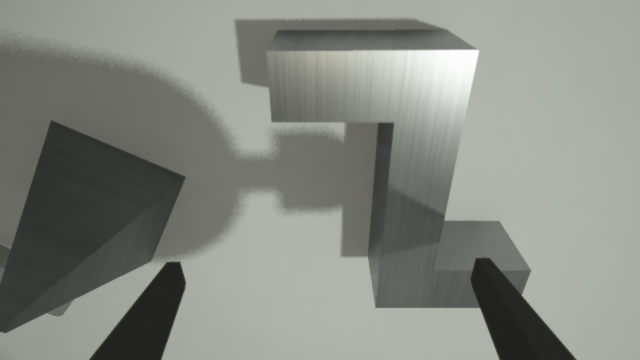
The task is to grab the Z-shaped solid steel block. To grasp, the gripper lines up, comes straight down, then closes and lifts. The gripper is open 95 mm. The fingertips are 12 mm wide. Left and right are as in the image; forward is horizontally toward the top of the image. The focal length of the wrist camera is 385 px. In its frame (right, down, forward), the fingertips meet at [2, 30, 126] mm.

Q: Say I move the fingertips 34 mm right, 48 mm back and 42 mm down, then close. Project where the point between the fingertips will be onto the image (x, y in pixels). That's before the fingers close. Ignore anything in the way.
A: [396, 281]

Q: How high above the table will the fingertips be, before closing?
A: 10 mm

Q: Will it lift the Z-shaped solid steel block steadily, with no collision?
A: No

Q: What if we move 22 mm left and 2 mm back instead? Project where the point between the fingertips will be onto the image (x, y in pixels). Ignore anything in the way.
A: [260, 274]

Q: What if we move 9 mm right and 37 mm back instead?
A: [350, 342]
